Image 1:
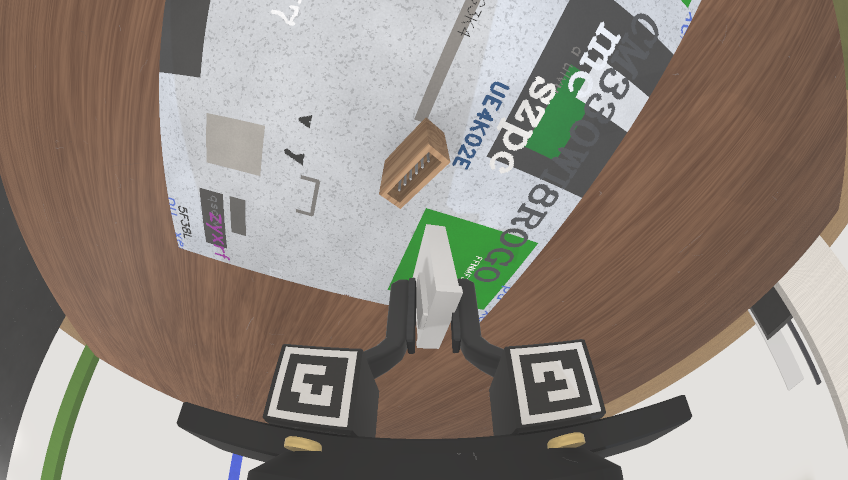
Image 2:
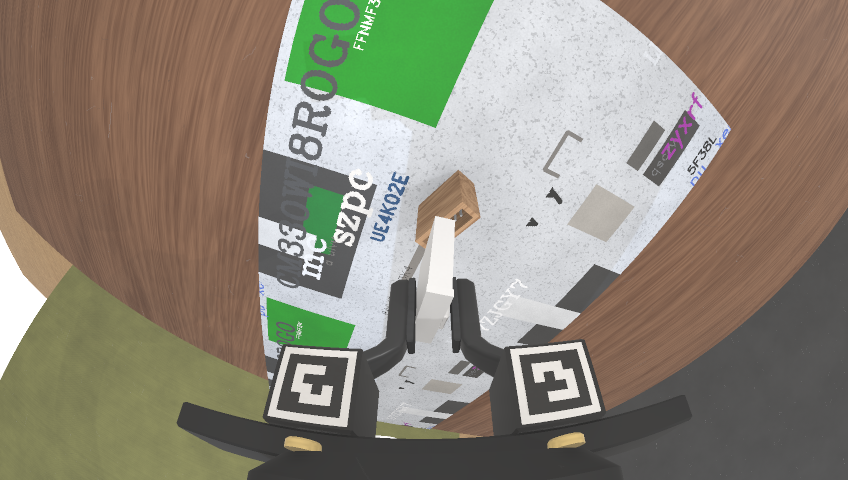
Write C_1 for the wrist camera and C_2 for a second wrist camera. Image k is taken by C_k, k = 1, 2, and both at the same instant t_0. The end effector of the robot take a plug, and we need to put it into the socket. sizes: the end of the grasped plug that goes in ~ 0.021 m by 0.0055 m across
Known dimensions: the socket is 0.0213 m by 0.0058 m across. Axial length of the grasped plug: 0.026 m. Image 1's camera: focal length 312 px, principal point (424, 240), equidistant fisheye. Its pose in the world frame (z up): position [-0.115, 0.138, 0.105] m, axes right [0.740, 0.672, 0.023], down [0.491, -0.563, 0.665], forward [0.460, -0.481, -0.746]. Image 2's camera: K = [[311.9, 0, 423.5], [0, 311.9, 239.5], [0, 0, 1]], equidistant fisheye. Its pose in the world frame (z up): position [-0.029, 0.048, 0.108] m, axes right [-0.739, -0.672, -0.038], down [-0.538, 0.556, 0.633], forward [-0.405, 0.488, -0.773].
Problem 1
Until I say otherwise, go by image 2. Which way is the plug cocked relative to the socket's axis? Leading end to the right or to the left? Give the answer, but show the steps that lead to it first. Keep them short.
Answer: Leading end at (436, 244)
20 mm back along its center line: (430, 299)
If it were straight, that would be at (435, 296)
The difference has a component of 5.0 px to the left
At about 4.03 px/mm, that's 5.0 / 4.03 = 1.2 mm
Its tail end leans asin(1.2 / 20) = 3° that way, so its leading end points to the right
=> right
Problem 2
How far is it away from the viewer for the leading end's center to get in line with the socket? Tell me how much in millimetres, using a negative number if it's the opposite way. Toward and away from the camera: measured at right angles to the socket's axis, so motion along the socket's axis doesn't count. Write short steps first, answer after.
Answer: Image 2: leading end at (436, 244), socket at (446, 229)
Image 1: leading end at (427, 253), socket at (413, 178)
Let g be the gap along the axis, d the offset away from image 2's camera, and s the offset to the right in image 2
s ≈ -3.5 mm
In image 2 it looks 4.1 mm out along the axis: 0.61 g + 0.79 d + 0.02 s = 4.1
In image 1 it looks 22.2 mm out along the axis: 0.51 g - 0.86 d + 0.06 s = 22.2
Solving: g = 23.0 mm, d = -12.4 mm
=> +12.4
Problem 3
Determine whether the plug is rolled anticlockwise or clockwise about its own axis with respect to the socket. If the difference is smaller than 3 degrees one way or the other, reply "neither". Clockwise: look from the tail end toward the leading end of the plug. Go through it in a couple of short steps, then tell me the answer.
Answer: Across its leading end, its midline runs from (427, 242) to (445, 246)
Matched to the socket, that would run from (429, 239) to (443, 249)
So it's rolled about 30° anticlockwise
=> anticlockwise
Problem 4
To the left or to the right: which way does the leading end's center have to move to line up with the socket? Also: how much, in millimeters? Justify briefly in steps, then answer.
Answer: Leading end at (436, 244), socket at (446, 229)
Gap along the axis ≈ 23.1 mm
Pushed straight in, it lands at (436, 201)
Its miss has a component of 9.7 px to the left
Scale that way ≈ 2.75 px/mm
Offset = 9.7 / 2.75 = 3.5 mm
=> right, 3.5 mm
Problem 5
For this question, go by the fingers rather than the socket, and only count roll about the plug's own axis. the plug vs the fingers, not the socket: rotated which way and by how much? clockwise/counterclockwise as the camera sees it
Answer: clockwise, 13°
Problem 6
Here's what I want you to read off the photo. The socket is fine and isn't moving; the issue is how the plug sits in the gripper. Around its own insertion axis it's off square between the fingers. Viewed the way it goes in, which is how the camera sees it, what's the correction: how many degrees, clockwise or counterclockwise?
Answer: 13 degrees counterclockwise
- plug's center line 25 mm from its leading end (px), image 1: (437, 318)
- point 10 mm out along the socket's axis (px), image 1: (413, 194)
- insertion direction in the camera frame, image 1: [-0.02, -0.67, 0.75]
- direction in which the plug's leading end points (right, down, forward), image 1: [-0.08, -0.61, 0.79]
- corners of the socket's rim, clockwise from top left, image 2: (422, 241), (462, 208), (473, 217), (433, 249)
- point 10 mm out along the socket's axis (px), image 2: (447, 247)
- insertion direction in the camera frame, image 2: [0.04, -0.63, 0.77]
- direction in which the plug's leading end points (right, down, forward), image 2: [0.10, -0.68, 0.72]
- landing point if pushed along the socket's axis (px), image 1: (425, 208)
